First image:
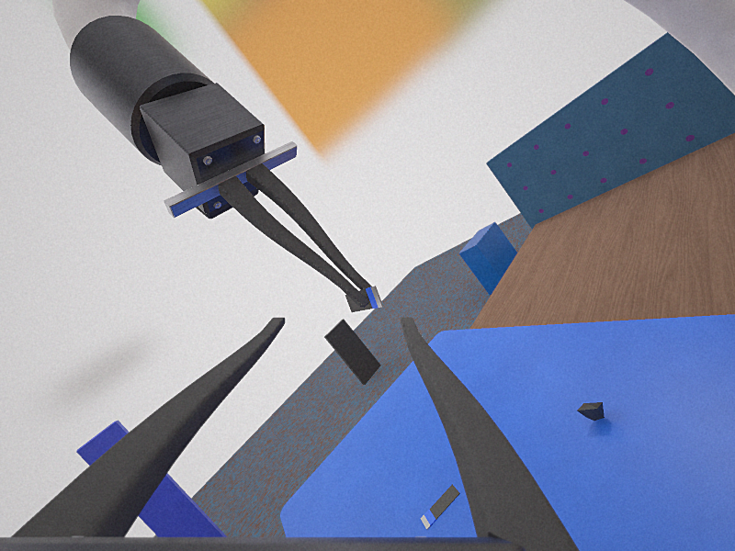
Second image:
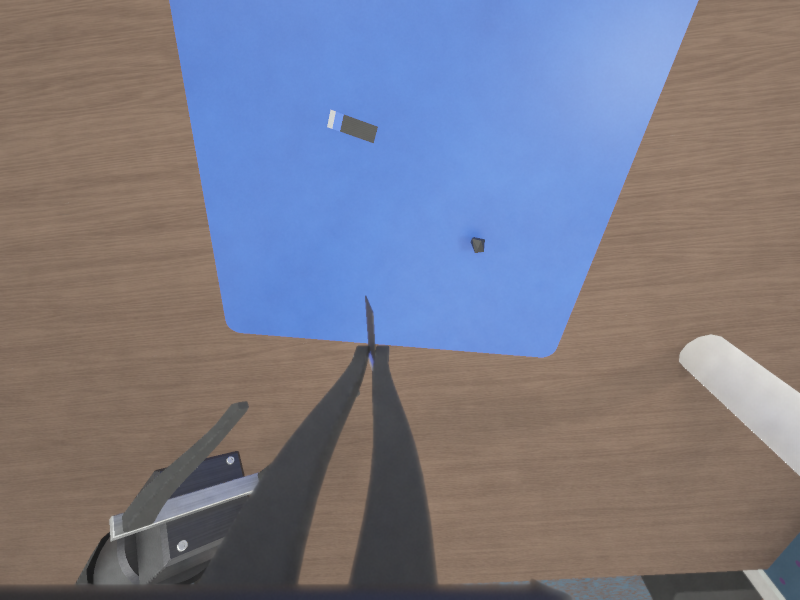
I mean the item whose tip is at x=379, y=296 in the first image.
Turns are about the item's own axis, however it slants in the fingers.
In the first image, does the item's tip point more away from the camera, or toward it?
Toward
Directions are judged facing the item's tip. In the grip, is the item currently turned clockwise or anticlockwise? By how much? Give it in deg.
Clockwise, 18°
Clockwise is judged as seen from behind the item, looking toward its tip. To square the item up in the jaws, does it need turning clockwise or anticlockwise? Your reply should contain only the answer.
Clockwise
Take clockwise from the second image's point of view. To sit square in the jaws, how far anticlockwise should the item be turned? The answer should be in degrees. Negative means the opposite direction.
-18
